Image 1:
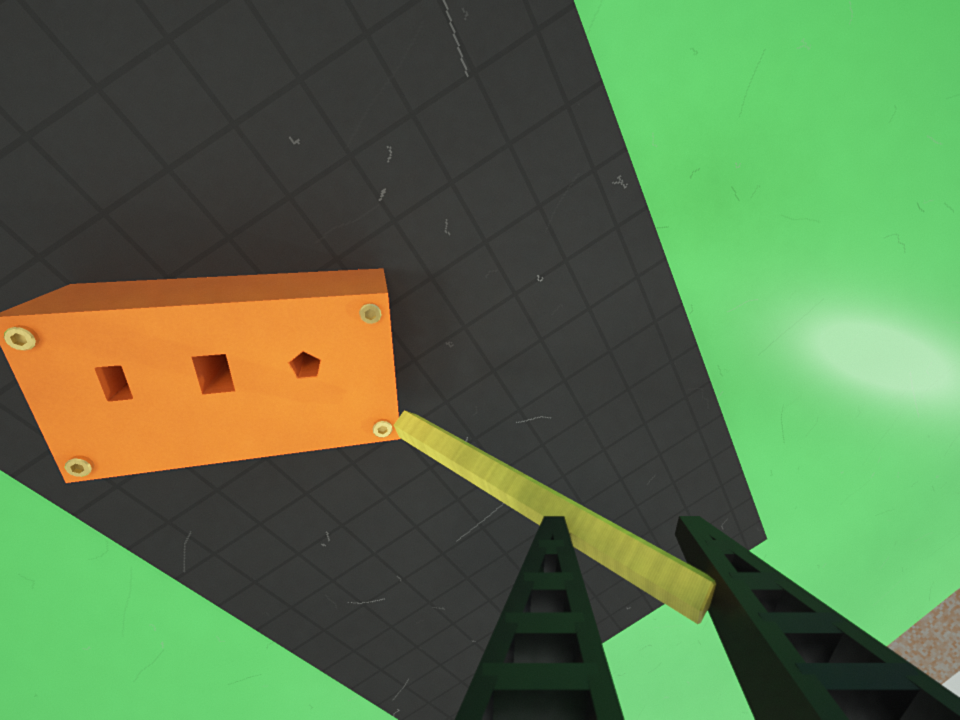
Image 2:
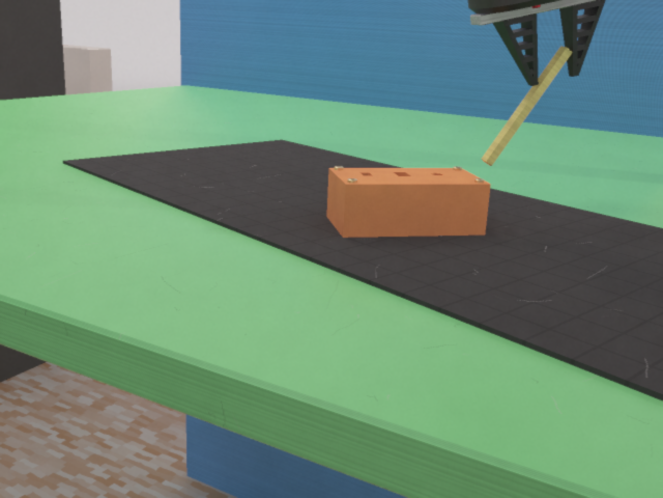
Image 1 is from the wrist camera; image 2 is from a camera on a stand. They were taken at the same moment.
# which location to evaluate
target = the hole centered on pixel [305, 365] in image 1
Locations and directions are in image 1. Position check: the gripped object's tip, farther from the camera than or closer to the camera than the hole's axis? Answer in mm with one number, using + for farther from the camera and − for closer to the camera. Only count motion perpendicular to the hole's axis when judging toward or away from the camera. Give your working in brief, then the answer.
Image 1: tip at (404, 423), hole at (305, 365)
Image 2: tip at (486, 162), hole at (437, 174)
Let g be the gap along the axis, d the offset away from image 1's camera, and s the offset to the right in image 1
s ≈ 29.1 mm
In image 1 it looks 9.4 mm out along the axis: 0.42 g + 0.88 d - 0.23 s = 9.4
In image 2 it looks 9.7 mm out along the axis: 0.98 g - 0.19 d + 0.04 s = 9.7
Solving: g = 11.2 mm, d = 12.9 mm
Answer: 12.9

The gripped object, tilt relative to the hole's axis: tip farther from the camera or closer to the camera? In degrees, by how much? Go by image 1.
farther, 6 deg

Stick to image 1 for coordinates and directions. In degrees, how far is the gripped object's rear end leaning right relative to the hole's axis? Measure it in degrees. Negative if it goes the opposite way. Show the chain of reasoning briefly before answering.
Tip at (404, 423)
50 mm back along its center line: (538, 501)
If it were straight, that would be at (424, 553)
The difference has a component of 119.4 px right
At about 4.48 px/mm, that's 119.4 / 4.48 = 26.7 mm
Its rear end leans asin(26.7 / 50) = 32° that way, so its tip points left
Answer: 32
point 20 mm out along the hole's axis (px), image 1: (296, 397)
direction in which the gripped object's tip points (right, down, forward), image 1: [-0.72, -0.27, 0.64]
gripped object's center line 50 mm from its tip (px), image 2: (532, 98)
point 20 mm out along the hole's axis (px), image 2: (439, 144)
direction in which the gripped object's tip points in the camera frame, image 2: [-0.56, 0.82, 0.12]
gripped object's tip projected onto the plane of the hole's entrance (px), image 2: (484, 179)
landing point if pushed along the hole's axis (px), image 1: (401, 405)
